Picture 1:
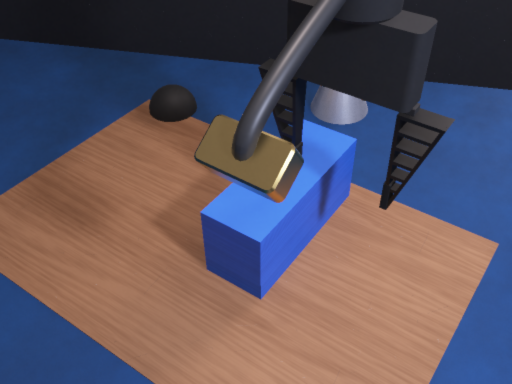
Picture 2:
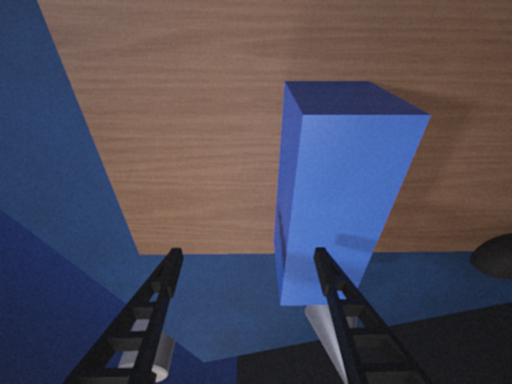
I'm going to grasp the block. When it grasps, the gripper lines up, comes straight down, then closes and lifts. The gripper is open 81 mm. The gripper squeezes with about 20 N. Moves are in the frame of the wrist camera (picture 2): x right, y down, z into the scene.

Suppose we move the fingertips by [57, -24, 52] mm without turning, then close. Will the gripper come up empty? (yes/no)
no
